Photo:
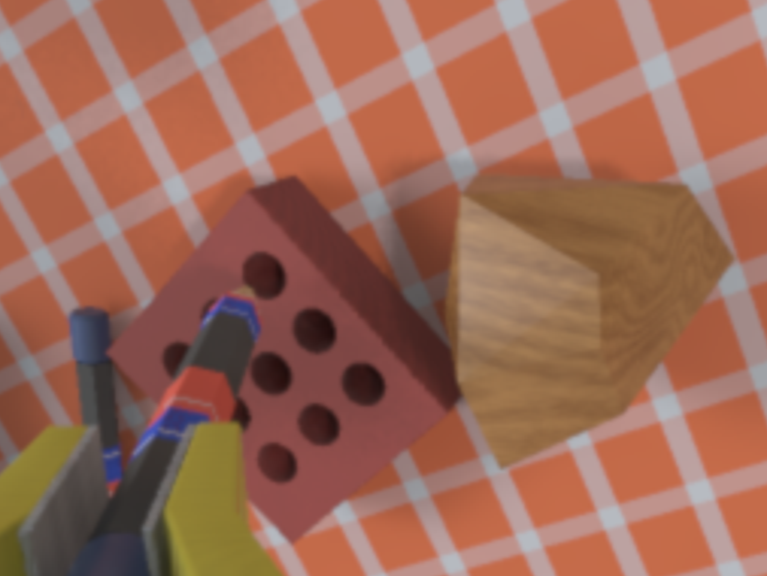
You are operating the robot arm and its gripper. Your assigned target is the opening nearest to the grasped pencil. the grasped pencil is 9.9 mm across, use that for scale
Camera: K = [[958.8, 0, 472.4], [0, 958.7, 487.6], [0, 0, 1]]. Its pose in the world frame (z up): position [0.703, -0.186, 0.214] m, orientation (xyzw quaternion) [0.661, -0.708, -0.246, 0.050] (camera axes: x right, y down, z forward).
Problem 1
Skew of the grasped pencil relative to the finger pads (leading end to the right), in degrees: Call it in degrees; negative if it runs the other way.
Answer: 0
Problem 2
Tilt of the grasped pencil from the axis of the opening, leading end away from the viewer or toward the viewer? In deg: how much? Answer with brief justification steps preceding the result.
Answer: Leading end at (249, 287)
50 mm back along its center line: (216, 363)
If it were straight, that would be at (110, 357)
The difference has a component of 77.5 px toward the viewer
At about 5.0 px/mm, that's 77.5 / 5.0 = 15.5 mm
Its back end leans asin(15.5 / 50) = 18° that way, so its leading end points away from the viewer
Final answer: 18° away
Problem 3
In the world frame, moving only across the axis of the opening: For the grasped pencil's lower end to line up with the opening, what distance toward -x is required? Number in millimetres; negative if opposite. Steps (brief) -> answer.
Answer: Move toward the bottom of the picture ≈ -0.7 mm, along [-0.94, -0.33, 0.00]
Move away from the viewer ≈ -0.4 mm, along [-0.33, 0.94, 0.00]
x: -0.7 × -0.94 + -0.4 × -0.33 = 0.8 mm
Final answer: -0.8
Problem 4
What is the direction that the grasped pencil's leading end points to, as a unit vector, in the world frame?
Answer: [0.06, 0.35, -0.94]
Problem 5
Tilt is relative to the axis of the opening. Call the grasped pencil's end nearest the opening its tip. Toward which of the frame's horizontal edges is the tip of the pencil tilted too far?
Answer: Toward the top edge
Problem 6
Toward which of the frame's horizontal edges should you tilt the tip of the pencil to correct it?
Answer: Toward the bottom edge
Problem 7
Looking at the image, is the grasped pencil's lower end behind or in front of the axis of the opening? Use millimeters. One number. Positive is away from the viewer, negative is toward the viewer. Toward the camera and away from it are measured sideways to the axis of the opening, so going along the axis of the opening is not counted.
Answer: 0.4
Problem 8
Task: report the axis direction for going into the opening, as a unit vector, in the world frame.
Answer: [0.00, 0.00, -1.00]
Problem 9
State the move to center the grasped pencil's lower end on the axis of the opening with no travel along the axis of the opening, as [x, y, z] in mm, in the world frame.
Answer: [0.7, -0.1, 0.0]
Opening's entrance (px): (264, 276)
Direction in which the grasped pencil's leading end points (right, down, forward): [-0.10, -0.44, 0.89]
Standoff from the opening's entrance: 7.2 mm
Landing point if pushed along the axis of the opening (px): (264, 279)
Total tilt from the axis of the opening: 21°
